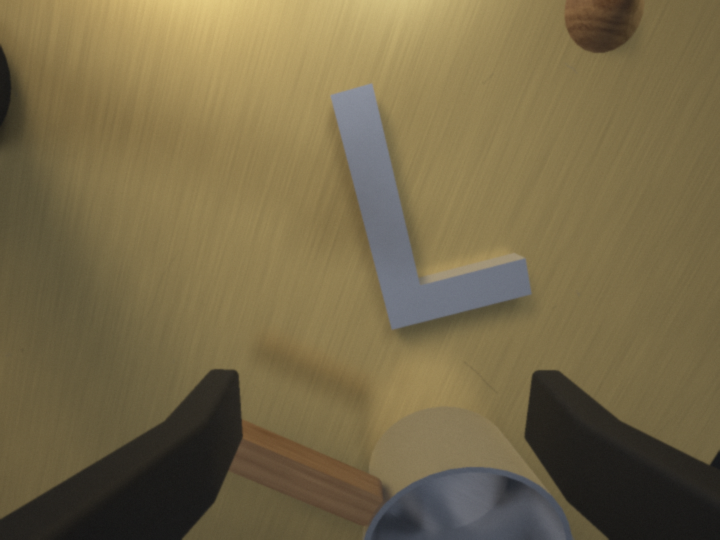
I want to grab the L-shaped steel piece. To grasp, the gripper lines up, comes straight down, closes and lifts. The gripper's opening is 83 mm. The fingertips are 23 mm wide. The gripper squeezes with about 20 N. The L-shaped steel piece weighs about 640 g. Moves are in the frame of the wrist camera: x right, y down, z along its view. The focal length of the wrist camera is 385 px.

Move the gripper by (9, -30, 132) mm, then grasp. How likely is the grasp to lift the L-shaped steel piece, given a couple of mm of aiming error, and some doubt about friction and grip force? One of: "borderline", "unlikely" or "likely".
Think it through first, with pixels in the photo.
Open fingertips: (320, 283) and (451, 284)
Their height above the table: 8 mm
Way in: a finger hits the L-shaped steel piece at (454, 305).
Answer: unlikely
